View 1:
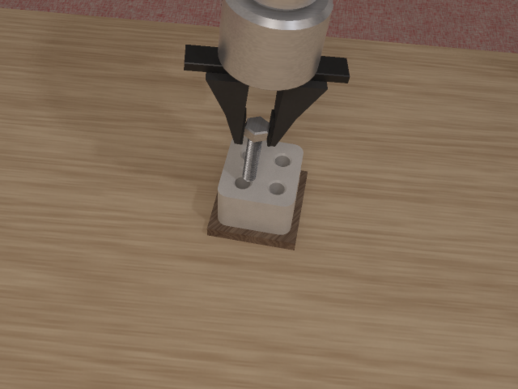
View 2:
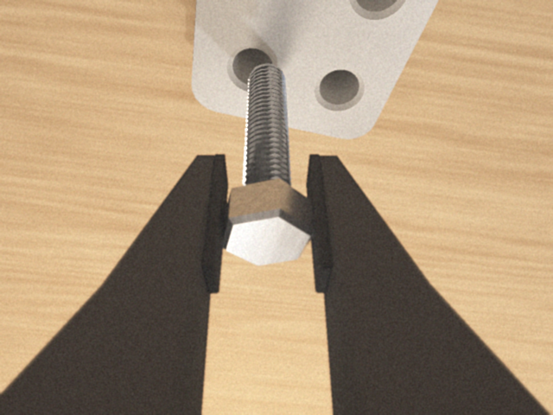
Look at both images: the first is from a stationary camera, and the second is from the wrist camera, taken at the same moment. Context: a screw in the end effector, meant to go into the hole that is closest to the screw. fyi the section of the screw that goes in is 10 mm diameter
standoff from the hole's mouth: 0.5 cm
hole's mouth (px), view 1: (242, 181)
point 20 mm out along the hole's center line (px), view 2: (244, 114)
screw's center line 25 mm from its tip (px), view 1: (252, 153)
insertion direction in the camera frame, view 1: [-0.05, 0.63, 0.78]
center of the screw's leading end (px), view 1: (249, 176)
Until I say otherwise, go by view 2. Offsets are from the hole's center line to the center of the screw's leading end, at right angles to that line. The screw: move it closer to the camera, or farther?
Farther
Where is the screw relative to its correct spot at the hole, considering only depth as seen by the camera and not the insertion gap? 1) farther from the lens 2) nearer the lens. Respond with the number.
2
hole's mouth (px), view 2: (252, 70)
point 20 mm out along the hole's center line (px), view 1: (243, 162)
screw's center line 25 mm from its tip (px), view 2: (267, 142)
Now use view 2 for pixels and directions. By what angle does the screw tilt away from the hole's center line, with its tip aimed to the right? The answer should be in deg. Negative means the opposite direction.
-4
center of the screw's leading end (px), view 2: (267, 79)
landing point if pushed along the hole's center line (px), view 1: (248, 181)
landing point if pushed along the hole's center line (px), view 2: (268, 69)
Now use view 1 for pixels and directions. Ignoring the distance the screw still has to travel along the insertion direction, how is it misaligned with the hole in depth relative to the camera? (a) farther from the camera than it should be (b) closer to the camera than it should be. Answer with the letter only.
a
